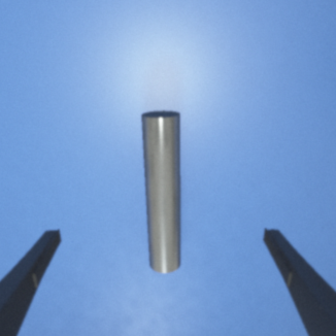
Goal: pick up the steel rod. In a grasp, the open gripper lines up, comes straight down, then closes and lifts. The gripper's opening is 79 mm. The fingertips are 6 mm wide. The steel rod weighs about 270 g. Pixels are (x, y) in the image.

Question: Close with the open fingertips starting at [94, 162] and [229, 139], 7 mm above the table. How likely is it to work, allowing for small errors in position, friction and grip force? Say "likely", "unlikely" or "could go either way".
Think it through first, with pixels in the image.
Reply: Way in: clear.
The fingers overlap it by 14 mm from their tips.
Width at the pads: 21 mm
Once gripped, the pads press on it about 5° from head-on.
Weight: about 270 g
Center of mass: [163, 196], 28 mm horizontally from the middle of where it's gripped
The pads can hold that.
Answer: likely
